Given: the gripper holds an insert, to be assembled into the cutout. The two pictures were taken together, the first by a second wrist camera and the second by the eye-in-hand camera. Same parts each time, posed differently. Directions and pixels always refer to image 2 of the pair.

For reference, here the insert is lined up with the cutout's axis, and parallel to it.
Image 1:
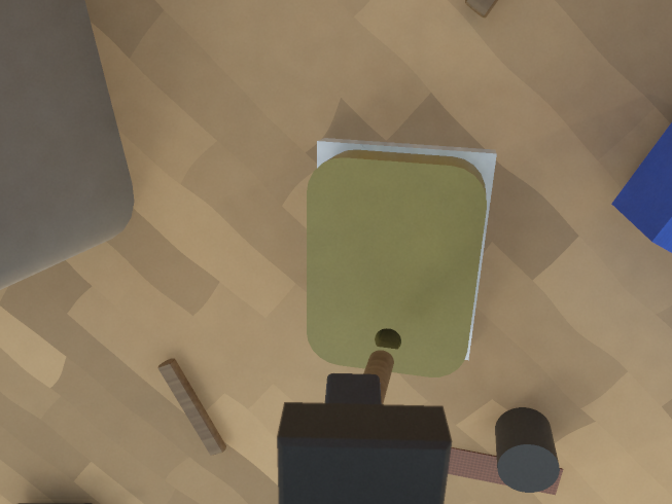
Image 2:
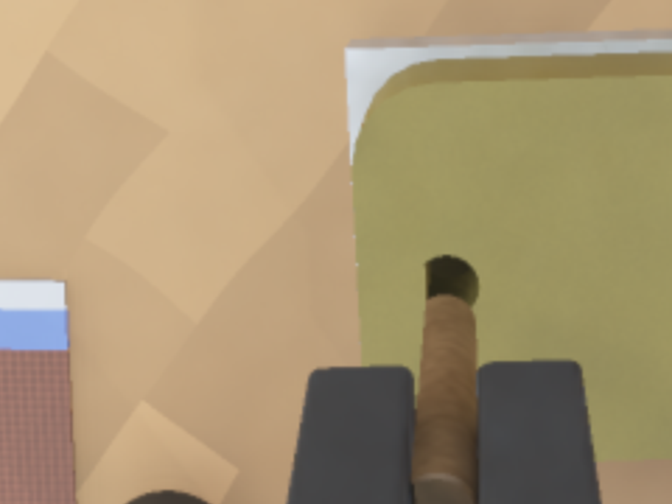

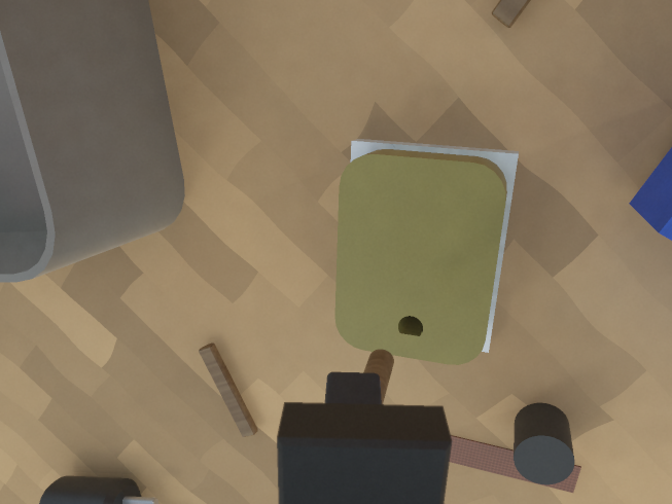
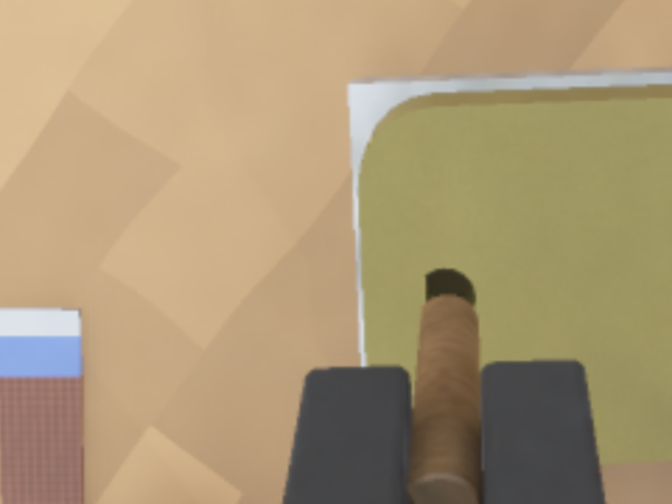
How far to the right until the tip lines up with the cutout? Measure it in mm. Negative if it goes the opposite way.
0.0
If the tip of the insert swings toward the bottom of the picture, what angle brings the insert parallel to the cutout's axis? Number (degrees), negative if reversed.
5
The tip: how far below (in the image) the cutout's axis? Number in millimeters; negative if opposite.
-3.5
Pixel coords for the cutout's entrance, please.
[445, 298]
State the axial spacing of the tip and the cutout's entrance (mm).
24.4
